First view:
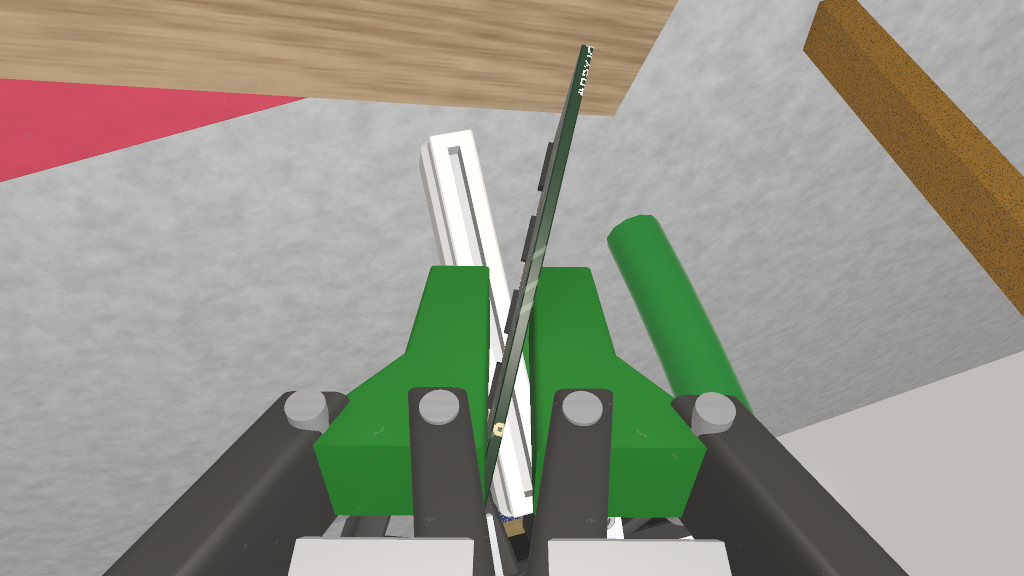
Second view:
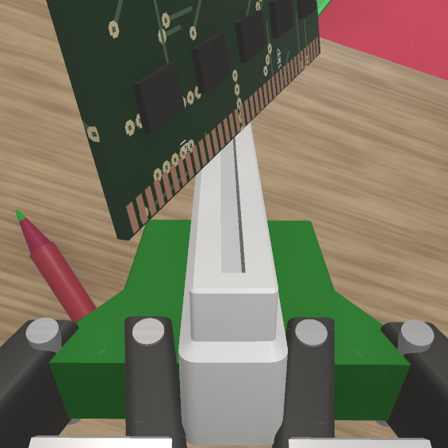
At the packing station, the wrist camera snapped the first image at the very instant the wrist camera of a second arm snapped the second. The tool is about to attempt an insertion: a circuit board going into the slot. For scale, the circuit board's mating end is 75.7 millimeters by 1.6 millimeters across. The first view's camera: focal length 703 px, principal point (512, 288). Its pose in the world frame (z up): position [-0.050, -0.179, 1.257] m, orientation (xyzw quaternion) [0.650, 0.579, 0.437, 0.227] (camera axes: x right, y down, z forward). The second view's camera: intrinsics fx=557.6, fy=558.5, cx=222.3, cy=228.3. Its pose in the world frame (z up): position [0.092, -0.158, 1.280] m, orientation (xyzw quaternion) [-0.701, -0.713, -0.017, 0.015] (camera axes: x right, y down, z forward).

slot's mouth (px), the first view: (491, 317)
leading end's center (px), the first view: (514, 322)
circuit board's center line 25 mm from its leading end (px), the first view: (517, 324)
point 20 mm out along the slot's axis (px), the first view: (505, 310)
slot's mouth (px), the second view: (228, 155)
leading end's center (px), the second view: (249, 119)
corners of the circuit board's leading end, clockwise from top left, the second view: (125, 233), (311, 56), (318, 56), (136, 234)
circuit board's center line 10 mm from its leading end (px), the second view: (241, 58)
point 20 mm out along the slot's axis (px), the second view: (229, 35)
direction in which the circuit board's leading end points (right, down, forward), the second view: [0.16, 0.85, 0.50]
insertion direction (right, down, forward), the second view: [0.00, 0.89, 0.47]
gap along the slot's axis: 7 mm
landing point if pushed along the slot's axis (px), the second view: (248, 159)
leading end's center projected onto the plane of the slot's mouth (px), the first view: (509, 324)
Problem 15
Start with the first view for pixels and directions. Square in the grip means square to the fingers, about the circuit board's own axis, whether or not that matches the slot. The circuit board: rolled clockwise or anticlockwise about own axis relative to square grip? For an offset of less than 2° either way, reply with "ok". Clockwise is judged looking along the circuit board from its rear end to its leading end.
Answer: clockwise
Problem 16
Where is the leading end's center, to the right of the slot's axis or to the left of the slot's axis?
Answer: right
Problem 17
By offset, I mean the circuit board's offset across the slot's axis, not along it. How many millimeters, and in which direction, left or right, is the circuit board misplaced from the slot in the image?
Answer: 4 mm, right
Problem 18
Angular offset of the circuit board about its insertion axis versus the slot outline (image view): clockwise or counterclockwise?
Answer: clockwise
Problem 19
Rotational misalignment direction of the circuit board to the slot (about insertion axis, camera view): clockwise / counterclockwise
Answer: clockwise
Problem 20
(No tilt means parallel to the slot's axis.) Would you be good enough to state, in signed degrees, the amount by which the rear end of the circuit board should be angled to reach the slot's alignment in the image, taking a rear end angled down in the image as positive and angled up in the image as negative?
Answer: -5°
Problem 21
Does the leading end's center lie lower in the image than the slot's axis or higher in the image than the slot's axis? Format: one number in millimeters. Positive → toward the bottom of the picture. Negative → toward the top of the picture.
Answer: +1
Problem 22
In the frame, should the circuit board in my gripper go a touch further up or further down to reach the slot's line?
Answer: up
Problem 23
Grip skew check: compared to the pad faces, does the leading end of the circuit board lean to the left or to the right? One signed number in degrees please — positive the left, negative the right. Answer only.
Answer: 0
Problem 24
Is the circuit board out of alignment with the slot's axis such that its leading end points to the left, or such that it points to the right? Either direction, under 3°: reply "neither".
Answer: right
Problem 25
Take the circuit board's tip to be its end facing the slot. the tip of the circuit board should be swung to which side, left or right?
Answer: left
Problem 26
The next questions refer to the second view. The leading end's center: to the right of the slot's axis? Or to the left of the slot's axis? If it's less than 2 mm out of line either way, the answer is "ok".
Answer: right
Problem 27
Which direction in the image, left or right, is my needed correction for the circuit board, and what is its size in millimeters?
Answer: Left, 4 mm
